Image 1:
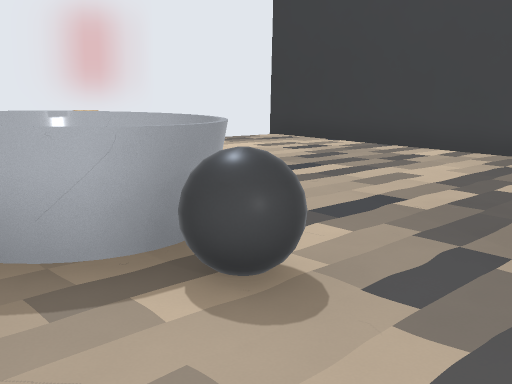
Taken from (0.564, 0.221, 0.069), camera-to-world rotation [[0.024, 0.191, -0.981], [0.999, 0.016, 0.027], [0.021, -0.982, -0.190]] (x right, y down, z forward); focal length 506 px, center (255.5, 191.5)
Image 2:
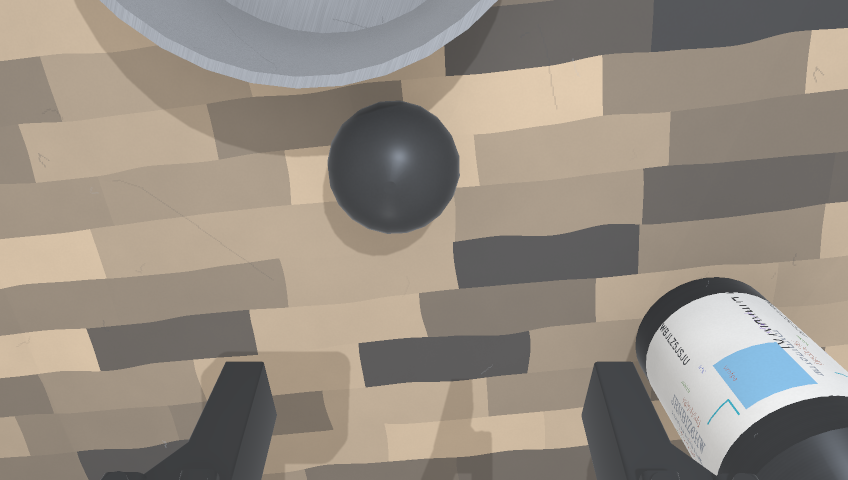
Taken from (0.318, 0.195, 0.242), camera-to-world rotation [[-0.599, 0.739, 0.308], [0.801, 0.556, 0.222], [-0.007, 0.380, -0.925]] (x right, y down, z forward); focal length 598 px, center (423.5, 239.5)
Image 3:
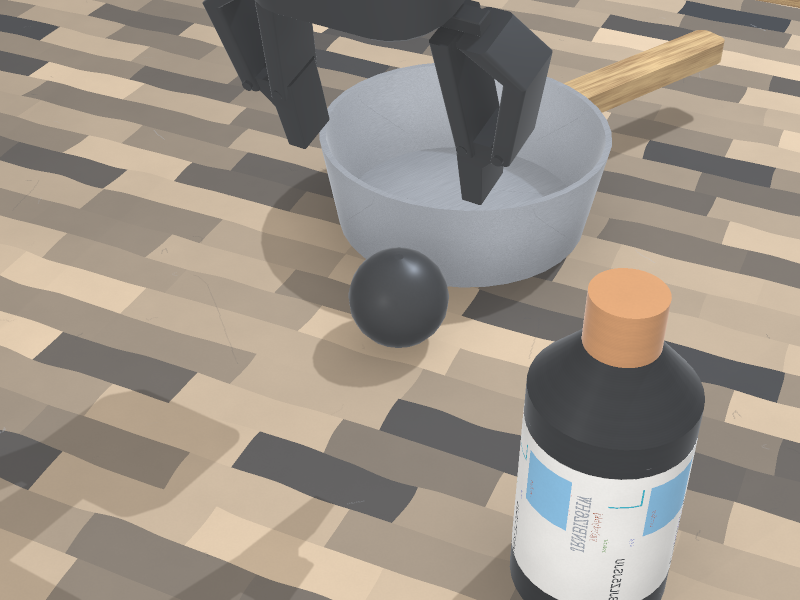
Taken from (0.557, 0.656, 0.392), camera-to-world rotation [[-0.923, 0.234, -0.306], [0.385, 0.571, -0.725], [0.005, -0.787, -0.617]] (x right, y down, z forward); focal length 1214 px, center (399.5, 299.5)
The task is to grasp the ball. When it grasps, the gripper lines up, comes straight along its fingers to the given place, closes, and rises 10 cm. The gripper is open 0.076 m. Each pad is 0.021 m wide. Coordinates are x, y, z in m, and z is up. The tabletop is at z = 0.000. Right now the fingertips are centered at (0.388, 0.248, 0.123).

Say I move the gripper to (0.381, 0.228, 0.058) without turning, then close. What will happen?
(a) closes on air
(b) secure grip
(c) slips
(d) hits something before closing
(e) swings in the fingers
a
